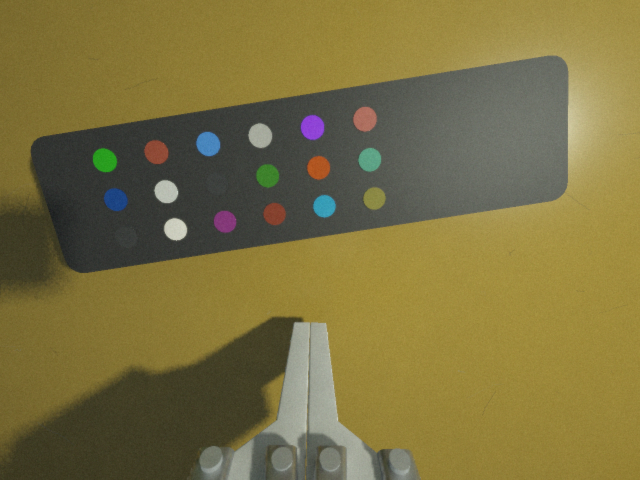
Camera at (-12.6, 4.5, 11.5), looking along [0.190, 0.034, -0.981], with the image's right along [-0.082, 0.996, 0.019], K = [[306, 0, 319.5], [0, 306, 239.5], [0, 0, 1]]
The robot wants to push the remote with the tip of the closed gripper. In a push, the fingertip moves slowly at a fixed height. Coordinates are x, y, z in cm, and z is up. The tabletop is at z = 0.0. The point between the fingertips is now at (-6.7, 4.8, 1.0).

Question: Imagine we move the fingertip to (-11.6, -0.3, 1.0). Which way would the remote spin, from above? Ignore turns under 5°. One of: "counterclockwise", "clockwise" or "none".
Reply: clockwise

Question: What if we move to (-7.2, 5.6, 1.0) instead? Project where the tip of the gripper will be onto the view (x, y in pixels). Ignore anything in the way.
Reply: (332, 332)
